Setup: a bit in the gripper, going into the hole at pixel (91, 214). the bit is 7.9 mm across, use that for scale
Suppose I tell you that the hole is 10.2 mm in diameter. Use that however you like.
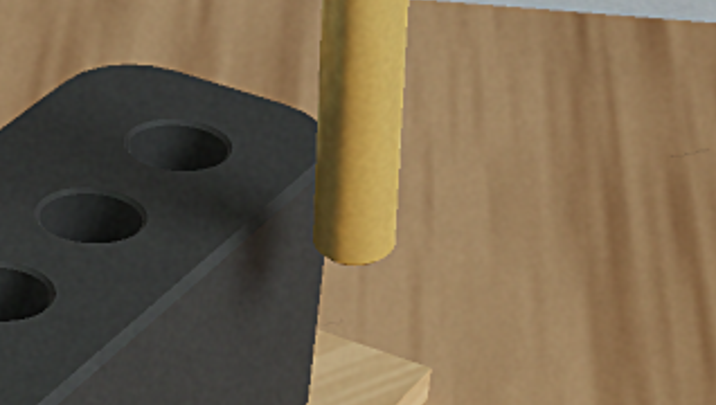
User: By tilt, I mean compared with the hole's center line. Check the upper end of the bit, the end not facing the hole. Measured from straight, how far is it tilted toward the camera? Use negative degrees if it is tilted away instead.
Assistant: 6°
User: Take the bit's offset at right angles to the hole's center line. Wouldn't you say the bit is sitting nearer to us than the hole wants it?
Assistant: Yes
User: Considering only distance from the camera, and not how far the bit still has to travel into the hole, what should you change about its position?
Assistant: Move it farther from the camera
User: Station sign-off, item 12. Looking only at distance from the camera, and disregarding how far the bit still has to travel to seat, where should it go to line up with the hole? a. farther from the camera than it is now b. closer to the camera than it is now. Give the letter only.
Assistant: a
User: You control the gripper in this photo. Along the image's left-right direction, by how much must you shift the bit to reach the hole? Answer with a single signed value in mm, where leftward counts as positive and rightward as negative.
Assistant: +26 mm
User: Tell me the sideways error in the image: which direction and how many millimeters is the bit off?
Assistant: Right, 26 mm
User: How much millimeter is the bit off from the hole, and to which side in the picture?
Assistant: 26 mm to the right
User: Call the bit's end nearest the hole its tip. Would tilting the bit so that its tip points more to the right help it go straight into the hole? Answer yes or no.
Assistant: no
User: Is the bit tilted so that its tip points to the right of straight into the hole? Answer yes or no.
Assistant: yes
